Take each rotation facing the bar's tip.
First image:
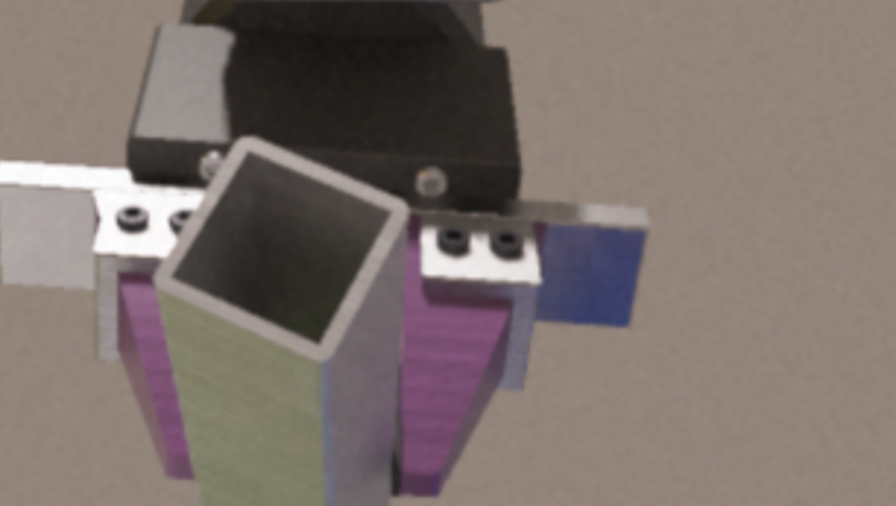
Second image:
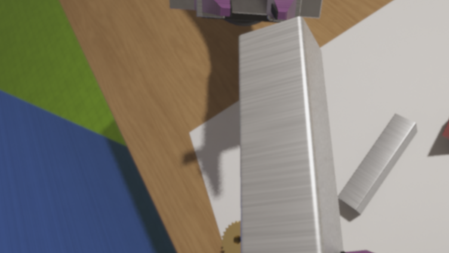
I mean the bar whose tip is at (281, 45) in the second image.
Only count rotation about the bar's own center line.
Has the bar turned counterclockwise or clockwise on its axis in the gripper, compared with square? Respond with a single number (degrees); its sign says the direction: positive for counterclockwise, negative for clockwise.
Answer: -23
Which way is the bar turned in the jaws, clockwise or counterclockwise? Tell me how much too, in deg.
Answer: Clockwise, 23°
